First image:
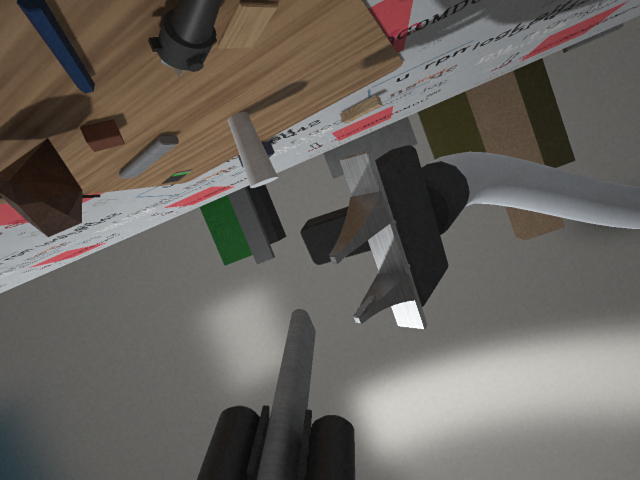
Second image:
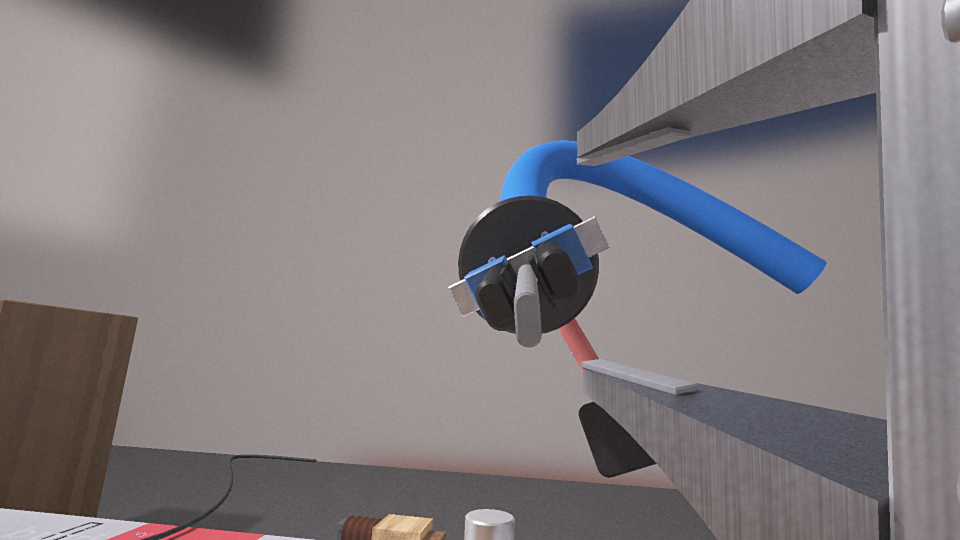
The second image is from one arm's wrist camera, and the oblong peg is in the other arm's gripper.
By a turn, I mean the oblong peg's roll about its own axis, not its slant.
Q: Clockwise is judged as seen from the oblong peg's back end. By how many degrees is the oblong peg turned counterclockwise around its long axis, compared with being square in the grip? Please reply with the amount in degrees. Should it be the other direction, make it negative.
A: 22
